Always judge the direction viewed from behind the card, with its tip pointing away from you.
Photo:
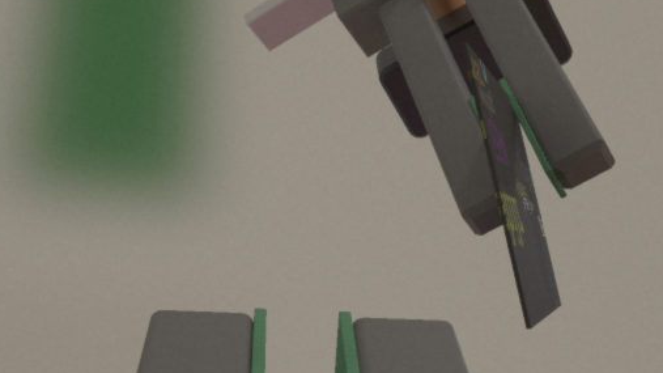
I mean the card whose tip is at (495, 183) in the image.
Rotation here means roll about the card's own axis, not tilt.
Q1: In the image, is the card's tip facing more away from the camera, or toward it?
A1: Toward
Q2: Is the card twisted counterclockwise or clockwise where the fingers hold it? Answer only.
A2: Counterclockwise
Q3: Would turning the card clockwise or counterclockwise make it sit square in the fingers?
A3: Clockwise
